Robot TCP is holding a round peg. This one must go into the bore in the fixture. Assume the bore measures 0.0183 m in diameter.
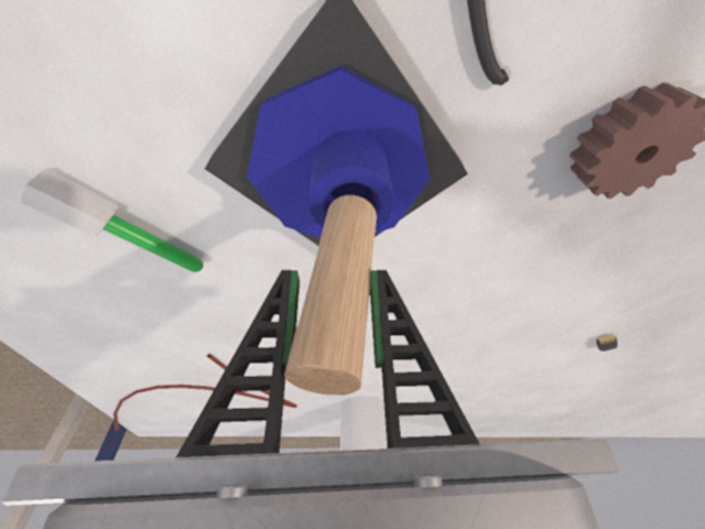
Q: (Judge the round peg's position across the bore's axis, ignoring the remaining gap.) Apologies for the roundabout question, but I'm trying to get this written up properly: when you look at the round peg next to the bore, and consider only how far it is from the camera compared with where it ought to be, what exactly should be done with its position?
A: Move it closer to the camera

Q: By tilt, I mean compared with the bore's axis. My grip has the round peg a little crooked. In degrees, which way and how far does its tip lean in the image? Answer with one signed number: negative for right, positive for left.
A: -8°

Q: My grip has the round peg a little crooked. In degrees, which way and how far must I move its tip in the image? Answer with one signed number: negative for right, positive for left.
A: 8°

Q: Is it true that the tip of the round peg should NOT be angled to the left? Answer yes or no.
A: no
